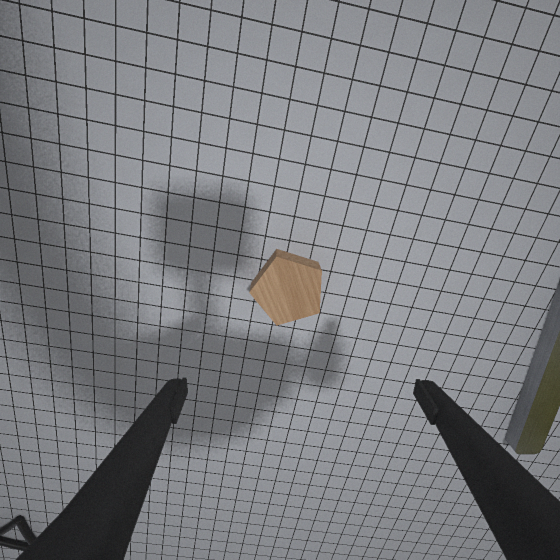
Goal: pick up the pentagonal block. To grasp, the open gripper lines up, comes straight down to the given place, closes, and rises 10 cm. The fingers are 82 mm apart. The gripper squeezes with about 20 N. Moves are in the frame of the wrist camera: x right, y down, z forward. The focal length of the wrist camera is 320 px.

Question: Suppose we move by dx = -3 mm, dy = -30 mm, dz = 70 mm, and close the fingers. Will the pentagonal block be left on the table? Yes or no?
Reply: Yes

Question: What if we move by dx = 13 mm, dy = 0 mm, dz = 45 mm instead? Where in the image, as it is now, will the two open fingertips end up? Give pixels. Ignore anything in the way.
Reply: [238, 355] and [401, 356]

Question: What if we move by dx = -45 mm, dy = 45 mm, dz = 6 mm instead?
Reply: [74, 498] and [290, 498]

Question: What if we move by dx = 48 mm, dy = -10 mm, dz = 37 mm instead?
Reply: [310, 338] and [481, 339]

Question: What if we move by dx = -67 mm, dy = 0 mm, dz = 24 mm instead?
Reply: [48, 366] and [237, 367]

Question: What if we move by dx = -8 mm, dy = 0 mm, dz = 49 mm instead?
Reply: [199, 353] and [358, 354]

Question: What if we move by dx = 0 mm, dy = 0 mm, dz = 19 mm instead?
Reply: [200, 369] and [394, 370]
